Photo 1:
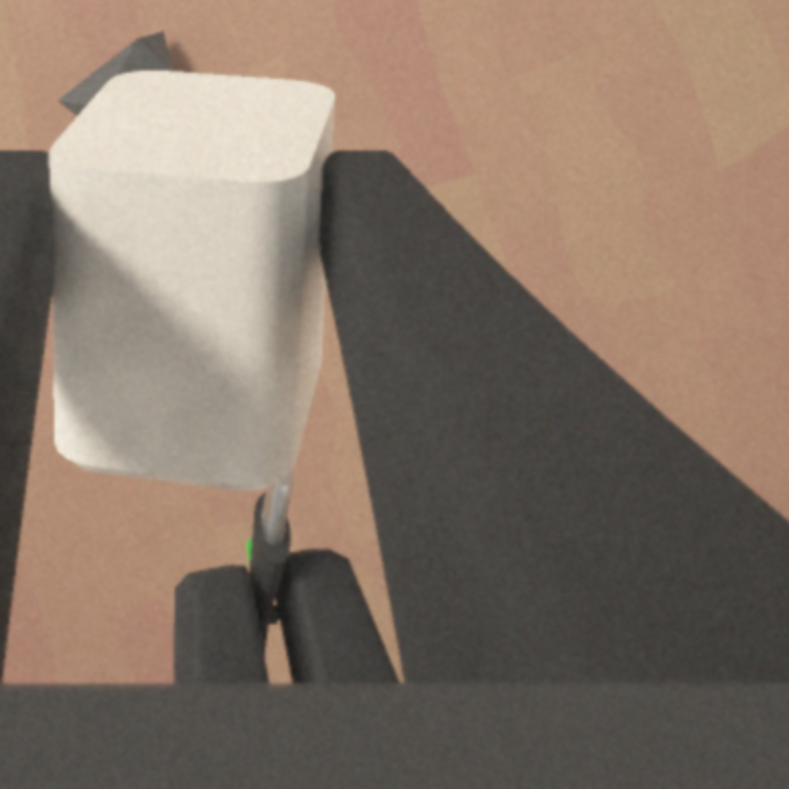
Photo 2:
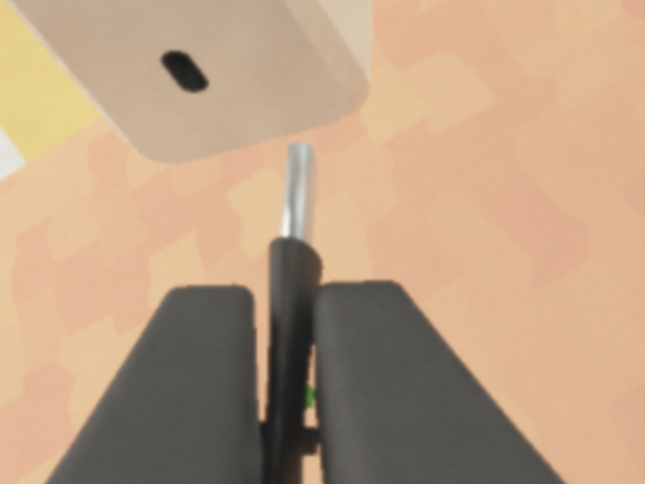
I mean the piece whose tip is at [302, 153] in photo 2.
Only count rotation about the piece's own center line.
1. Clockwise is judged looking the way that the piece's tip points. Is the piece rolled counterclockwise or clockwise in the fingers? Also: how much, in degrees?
counterclockwise, 10°

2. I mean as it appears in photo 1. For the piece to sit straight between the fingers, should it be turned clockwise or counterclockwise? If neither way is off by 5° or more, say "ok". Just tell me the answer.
counterclockwise

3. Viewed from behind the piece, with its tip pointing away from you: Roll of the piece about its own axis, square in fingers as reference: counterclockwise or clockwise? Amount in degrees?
counterclockwise, 10°
